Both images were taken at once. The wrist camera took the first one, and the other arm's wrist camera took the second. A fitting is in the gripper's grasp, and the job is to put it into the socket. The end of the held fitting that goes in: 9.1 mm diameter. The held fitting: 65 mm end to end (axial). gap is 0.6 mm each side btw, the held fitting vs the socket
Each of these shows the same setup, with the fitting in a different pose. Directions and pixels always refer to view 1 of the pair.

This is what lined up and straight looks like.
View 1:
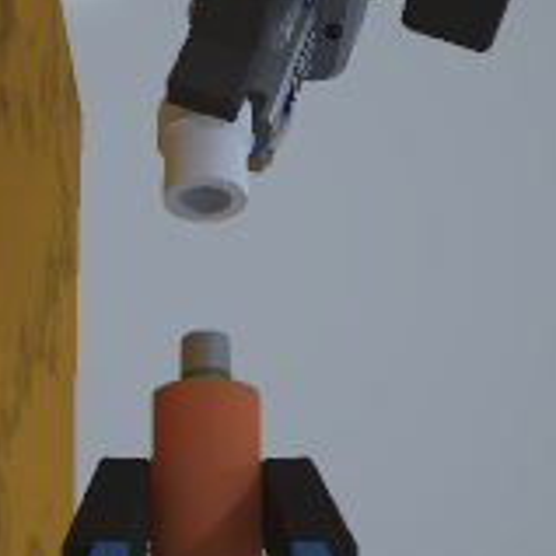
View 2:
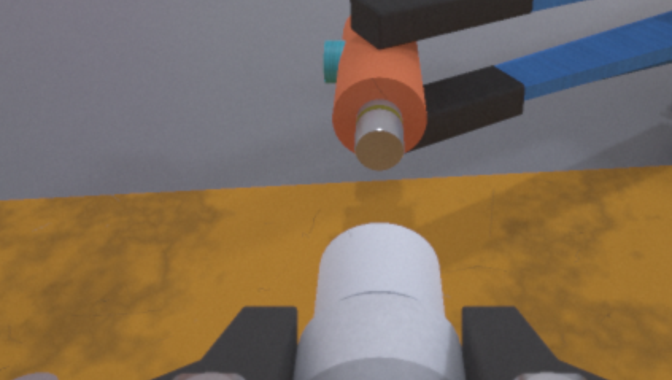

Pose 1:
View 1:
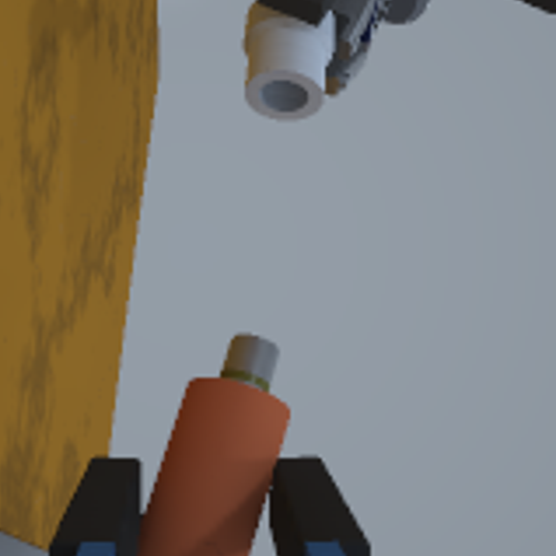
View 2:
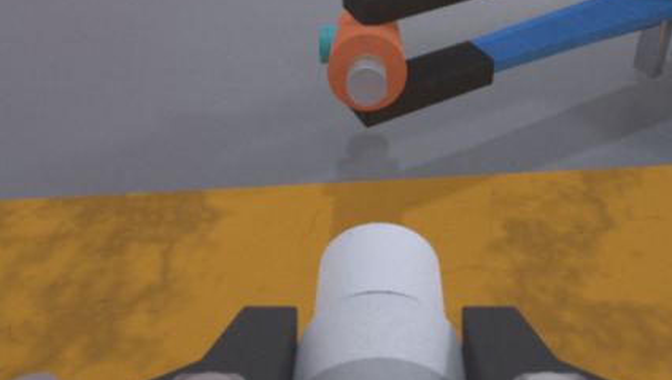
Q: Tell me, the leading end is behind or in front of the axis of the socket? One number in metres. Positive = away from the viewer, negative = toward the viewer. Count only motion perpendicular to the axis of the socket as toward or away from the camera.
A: +0.003
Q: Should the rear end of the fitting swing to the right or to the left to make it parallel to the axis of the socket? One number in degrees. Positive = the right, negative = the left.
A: +10
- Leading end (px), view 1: (255, 345)
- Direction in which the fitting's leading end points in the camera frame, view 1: [0.30, -0.84, 0.44]

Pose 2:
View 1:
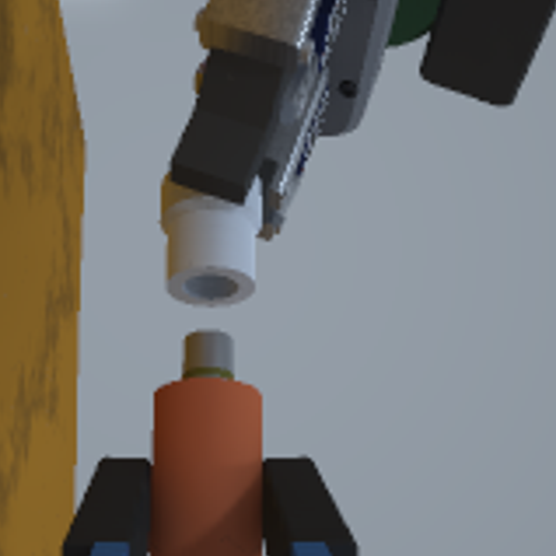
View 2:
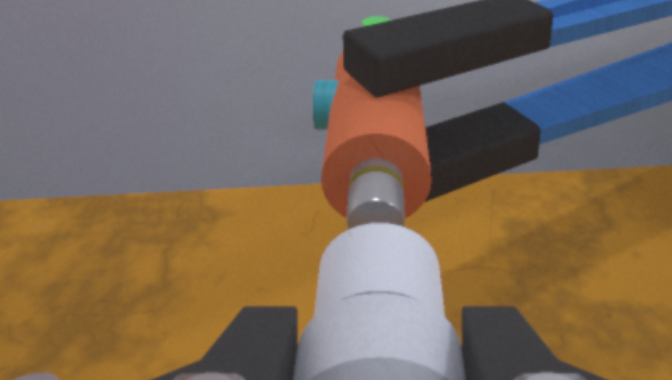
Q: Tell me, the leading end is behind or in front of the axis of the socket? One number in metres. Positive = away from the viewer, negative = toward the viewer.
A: +0.001
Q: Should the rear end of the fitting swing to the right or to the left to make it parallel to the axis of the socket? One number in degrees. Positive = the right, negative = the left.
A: 0
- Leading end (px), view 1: (208, 339)
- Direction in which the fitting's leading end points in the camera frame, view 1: [0.02, -0.87, 0.49]

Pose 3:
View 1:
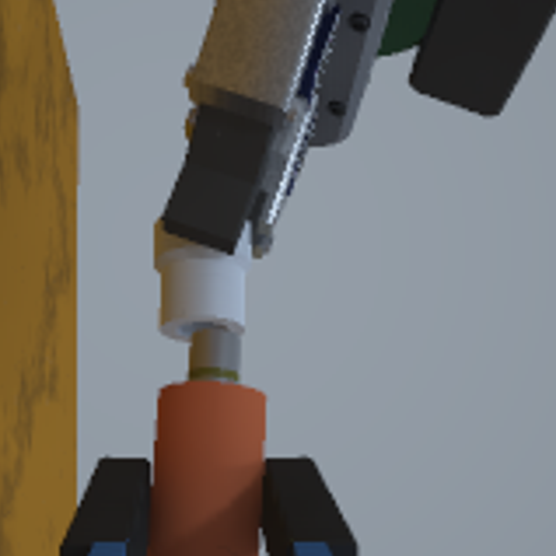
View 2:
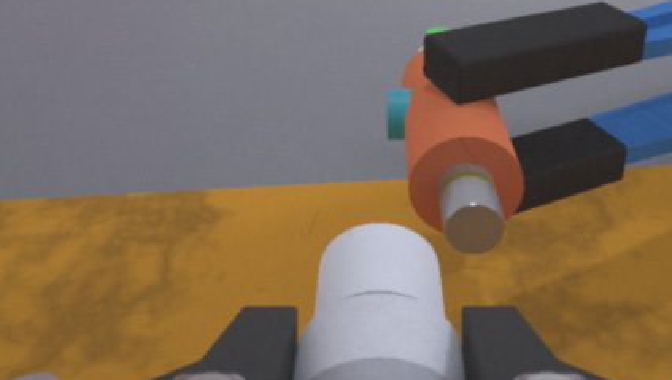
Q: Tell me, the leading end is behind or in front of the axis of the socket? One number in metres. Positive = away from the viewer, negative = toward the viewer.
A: -0.014
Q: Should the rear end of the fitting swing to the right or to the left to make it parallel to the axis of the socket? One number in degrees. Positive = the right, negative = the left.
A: +4
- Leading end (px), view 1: (216, 336)
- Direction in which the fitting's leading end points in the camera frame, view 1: [0.07, -0.91, 0.41]

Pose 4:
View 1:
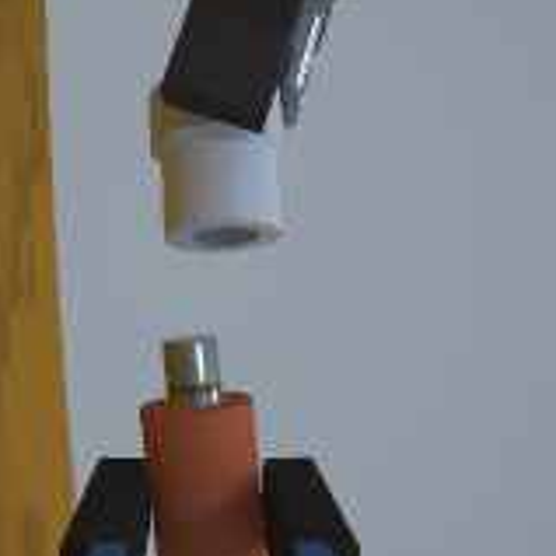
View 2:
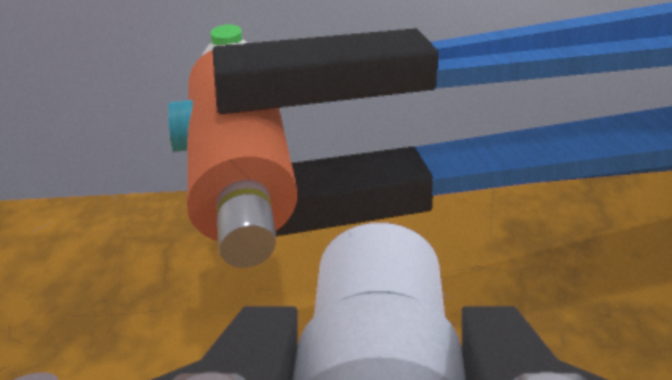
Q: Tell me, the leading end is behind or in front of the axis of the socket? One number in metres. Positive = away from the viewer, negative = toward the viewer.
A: +0.021
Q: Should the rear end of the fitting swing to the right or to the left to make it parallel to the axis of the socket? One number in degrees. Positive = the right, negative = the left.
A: -3
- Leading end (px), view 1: (189, 338)
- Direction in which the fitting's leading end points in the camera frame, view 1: [-0.10, -0.99, 0.00]

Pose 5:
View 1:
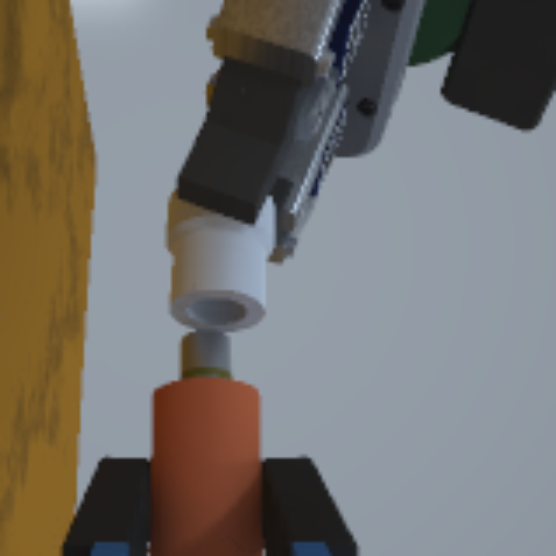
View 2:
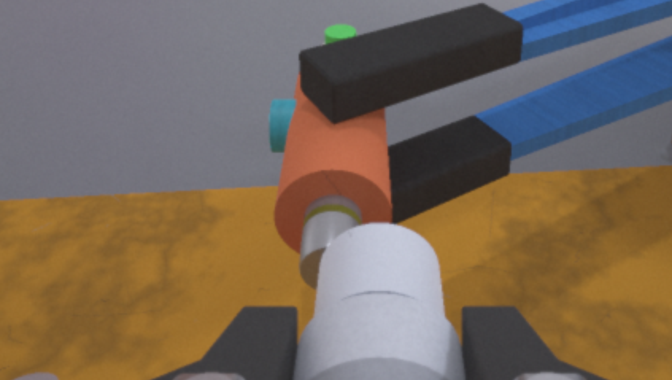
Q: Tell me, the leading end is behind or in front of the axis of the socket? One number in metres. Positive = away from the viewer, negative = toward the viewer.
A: +0.007
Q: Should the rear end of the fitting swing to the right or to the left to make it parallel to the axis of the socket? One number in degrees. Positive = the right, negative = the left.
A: -2
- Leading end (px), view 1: (205, 339)
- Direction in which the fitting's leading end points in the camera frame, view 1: [0.00, -0.87, 0.49]
